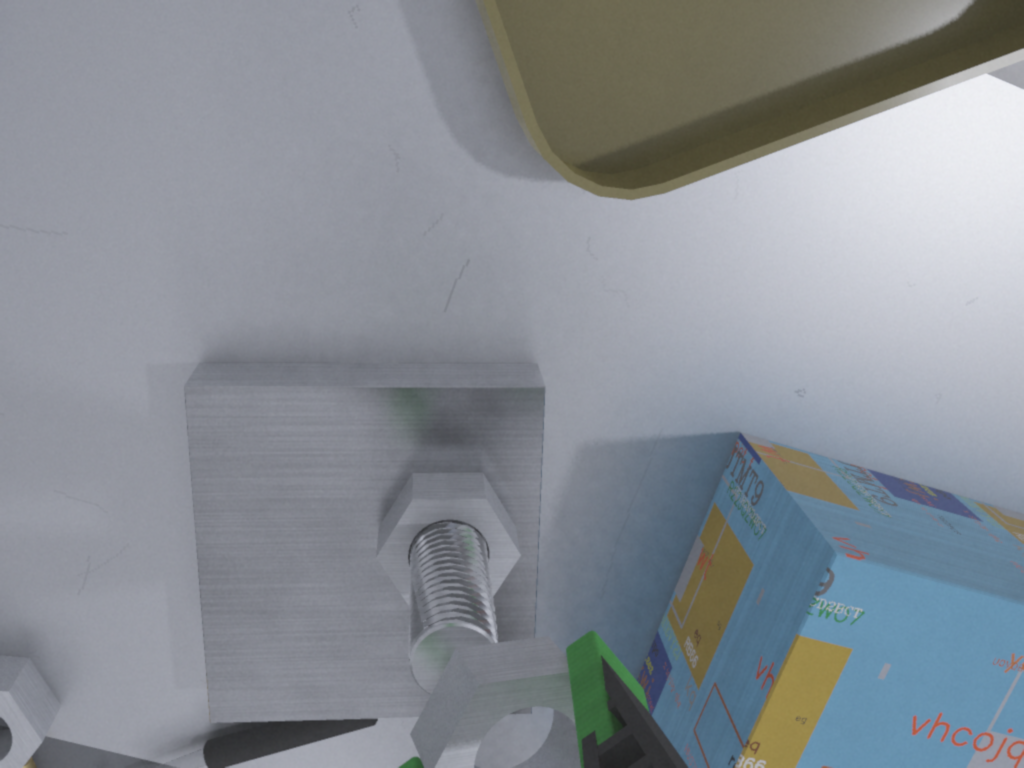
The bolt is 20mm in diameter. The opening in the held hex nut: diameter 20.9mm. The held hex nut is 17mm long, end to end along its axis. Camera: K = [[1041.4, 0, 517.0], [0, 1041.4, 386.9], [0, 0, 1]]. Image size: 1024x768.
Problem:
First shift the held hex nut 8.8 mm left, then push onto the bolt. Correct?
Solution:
Not yet. Tilt the held hex nut's rear end 13° left and 9° away from the camera, pivoting on its leading end. Then make that move, and push it straight on.
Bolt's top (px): x=454, y=663
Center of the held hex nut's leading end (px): x=503, y=719
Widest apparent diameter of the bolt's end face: 85 px
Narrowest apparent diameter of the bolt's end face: 72 px
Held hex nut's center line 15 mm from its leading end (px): x=526, y=756
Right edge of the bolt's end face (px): x=497, y=658
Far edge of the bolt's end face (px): x=458, y=699
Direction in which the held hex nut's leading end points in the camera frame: [-0.30, -0.15, 0.94]
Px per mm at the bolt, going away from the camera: 4.0
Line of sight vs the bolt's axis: 34°
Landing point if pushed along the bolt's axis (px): x=495, y=659
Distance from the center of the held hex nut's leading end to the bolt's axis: 8.8 mm
